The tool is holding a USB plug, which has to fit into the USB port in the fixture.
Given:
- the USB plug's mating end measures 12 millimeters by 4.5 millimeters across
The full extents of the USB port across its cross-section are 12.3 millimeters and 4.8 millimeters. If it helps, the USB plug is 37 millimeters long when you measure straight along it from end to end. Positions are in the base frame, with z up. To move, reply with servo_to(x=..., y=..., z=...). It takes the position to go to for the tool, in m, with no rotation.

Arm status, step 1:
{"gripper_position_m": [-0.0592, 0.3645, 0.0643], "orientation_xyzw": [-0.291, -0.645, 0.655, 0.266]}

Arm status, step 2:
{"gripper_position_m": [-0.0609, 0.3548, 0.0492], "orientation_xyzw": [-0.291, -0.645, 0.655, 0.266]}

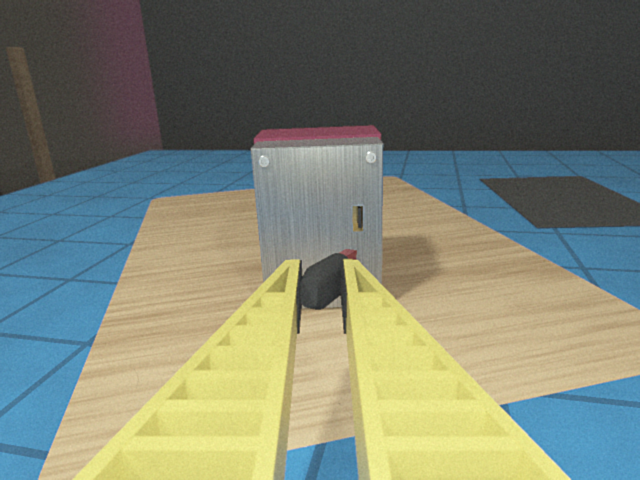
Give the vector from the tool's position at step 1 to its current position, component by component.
[-0.0017, -0.0097, -0.0151]
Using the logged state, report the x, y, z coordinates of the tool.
[-0.0609, 0.3548, 0.0492]
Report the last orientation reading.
[-0.291, -0.645, 0.655, 0.266]
